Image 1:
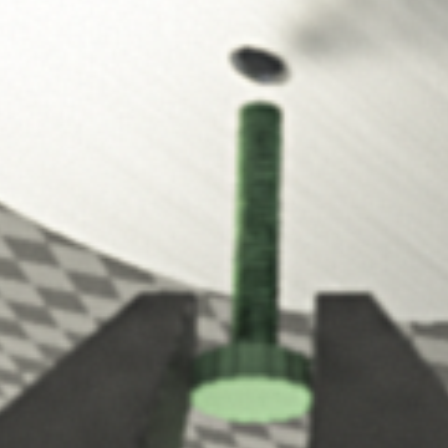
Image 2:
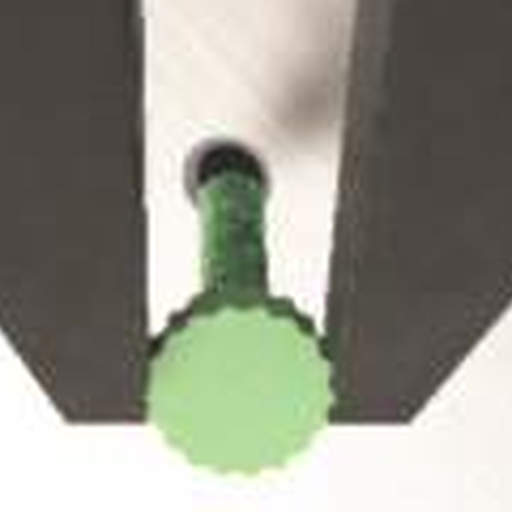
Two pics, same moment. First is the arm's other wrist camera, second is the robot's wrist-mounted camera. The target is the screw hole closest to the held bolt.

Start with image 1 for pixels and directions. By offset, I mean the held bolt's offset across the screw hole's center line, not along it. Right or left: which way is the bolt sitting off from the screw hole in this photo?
right

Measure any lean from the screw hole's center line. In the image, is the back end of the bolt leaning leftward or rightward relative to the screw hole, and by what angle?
Rightward, 16°

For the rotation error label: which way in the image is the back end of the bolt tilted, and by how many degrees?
Right, 16°

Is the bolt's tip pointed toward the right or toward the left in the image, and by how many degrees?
Toward the left, 16°

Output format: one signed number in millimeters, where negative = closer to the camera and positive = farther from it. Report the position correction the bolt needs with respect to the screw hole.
0.8
